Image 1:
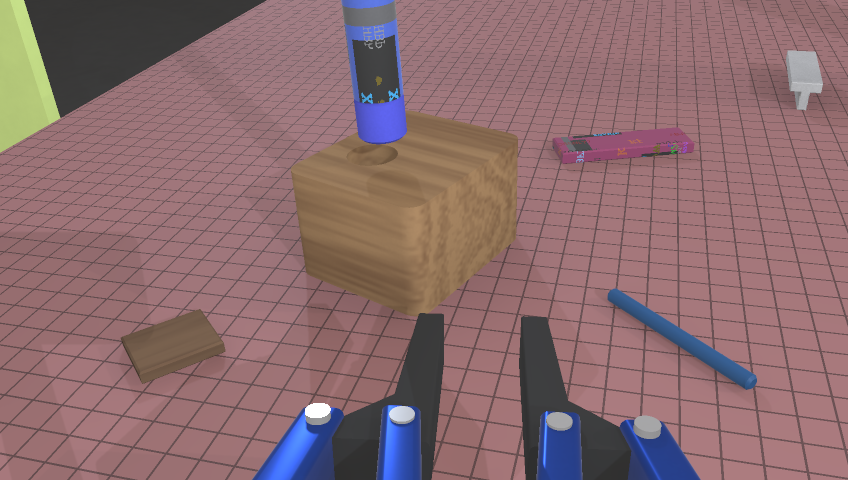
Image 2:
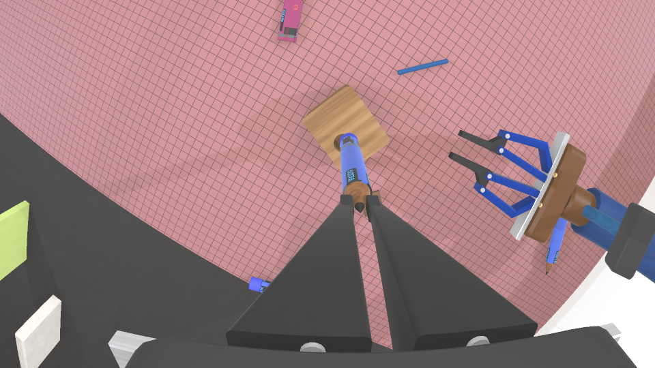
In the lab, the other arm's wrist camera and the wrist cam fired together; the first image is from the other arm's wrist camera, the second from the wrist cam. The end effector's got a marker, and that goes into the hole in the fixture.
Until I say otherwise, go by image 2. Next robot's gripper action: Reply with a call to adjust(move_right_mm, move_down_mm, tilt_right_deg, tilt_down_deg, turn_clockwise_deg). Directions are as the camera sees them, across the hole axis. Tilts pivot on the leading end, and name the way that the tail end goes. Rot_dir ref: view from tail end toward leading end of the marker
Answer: adjust(-4.5, 3.3, 0, -2, 0)
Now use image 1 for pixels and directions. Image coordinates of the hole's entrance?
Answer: (372, 154)
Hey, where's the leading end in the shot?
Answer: (382, 135)
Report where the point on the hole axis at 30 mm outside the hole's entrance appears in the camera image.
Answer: (364, 69)
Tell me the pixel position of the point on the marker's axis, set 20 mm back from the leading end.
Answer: (376, 77)
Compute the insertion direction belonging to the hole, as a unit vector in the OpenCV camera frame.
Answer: [0.04, 0.85, 0.52]
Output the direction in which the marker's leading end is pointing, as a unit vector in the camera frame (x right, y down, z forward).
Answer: [0.07, 0.85, 0.52]
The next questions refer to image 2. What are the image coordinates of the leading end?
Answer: (348, 141)
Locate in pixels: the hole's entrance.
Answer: (343, 143)
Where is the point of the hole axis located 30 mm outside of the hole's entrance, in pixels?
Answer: (344, 150)
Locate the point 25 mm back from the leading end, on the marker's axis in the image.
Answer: (350, 148)
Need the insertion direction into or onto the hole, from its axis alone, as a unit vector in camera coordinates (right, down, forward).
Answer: [0.02, -0.33, 0.95]
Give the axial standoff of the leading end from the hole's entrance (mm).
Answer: 8.4
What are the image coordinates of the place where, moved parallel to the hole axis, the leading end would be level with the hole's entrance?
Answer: (348, 139)
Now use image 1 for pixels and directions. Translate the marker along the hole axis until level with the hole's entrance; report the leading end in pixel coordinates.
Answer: (384, 158)
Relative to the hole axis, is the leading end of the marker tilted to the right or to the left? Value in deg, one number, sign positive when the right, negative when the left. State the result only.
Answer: 1.6
